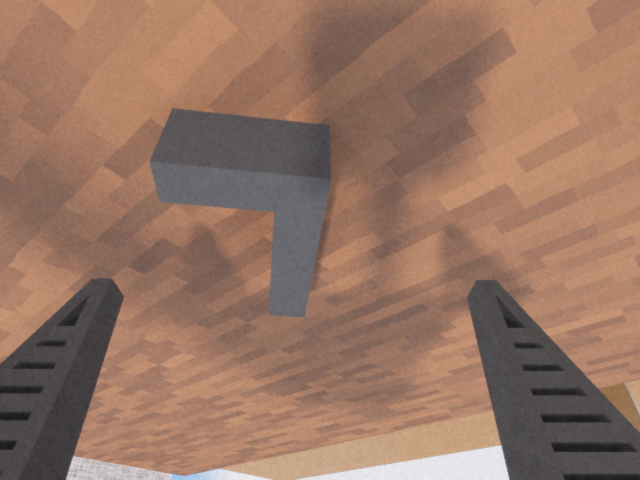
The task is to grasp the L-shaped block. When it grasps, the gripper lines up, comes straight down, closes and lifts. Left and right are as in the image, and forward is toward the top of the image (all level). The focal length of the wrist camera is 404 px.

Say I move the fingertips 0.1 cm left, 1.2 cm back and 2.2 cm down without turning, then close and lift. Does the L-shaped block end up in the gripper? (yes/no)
no
